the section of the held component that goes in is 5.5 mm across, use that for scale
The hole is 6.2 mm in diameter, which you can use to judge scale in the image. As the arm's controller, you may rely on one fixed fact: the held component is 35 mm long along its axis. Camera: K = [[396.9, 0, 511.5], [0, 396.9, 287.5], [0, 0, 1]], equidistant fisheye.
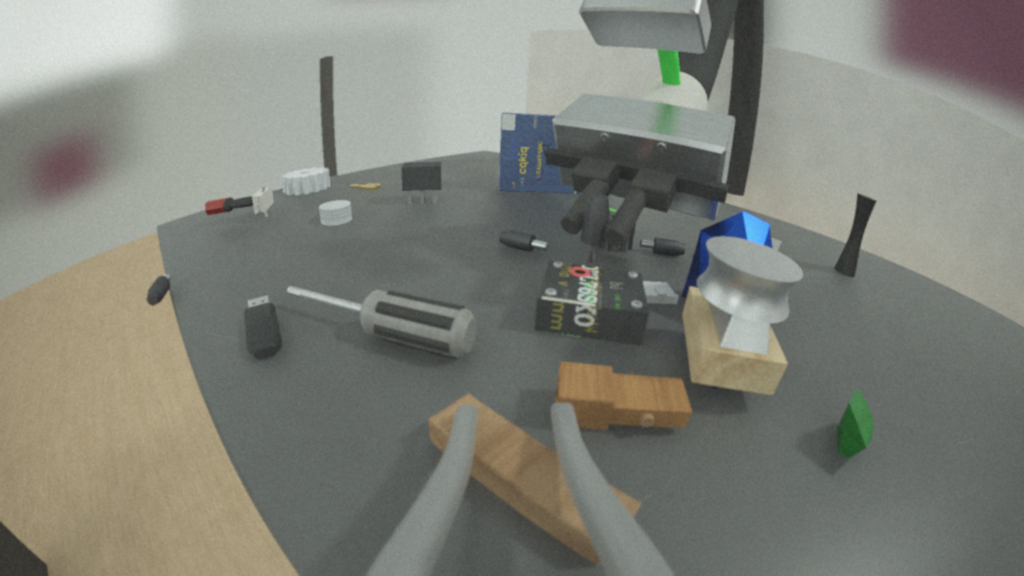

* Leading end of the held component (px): (588, 261)
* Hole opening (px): (580, 271)
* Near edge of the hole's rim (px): (579, 274)
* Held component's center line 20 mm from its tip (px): (595, 224)
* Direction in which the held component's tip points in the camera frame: [-0.09, 0.87, 0.48]
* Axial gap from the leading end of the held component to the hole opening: 7.5 mm
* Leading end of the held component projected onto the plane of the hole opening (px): (586, 274)
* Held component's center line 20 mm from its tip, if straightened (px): (593, 224)
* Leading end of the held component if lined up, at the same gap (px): (581, 258)
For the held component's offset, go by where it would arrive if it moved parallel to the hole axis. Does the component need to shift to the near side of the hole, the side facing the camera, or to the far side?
far
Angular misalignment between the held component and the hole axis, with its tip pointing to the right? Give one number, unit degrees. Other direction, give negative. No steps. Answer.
-3
